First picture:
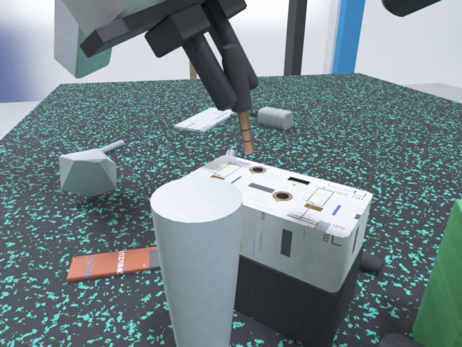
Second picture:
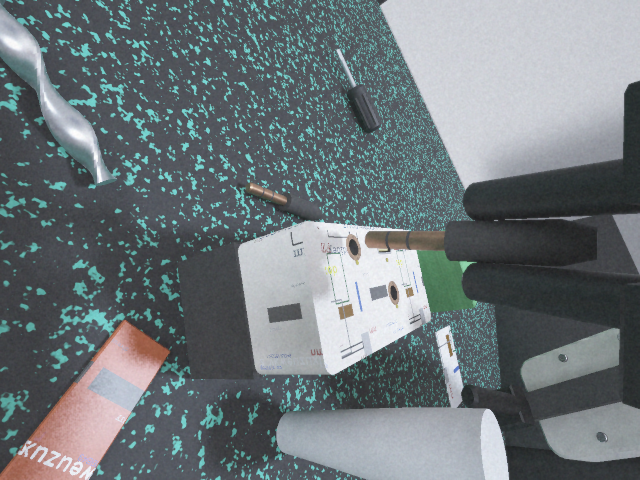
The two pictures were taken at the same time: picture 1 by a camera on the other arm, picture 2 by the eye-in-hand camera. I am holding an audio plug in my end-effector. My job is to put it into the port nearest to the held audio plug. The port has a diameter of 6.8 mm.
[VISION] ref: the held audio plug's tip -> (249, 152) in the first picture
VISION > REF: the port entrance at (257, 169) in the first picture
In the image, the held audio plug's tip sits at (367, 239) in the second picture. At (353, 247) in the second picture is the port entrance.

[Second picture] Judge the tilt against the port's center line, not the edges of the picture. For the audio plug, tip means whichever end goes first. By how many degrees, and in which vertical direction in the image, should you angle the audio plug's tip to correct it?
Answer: 14° down
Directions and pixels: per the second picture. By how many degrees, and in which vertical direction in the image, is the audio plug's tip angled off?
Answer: 14° up
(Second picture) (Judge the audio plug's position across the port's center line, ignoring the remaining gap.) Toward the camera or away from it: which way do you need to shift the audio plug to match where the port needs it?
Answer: Away
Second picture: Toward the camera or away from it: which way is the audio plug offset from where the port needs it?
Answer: Toward
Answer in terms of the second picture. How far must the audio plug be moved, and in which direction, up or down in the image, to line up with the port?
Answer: 1 mm down
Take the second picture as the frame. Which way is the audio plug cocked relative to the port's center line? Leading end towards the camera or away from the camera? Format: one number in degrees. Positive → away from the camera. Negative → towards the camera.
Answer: +6
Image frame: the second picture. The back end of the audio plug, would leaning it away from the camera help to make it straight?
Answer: Yes
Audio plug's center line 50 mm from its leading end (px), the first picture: (235, 73)
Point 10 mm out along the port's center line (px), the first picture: (258, 154)
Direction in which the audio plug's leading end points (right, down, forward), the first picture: [0.18, 0.80, 0.57]
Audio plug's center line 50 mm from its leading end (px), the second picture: (526, 242)
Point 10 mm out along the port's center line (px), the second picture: (375, 241)
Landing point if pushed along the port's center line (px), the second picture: (344, 245)
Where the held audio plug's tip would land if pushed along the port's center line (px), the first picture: (249, 167)
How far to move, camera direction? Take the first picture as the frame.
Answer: 4 mm toward the camera.
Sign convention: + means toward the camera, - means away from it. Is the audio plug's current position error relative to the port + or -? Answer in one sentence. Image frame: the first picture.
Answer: The error is -.
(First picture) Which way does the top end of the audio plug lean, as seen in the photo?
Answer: Left
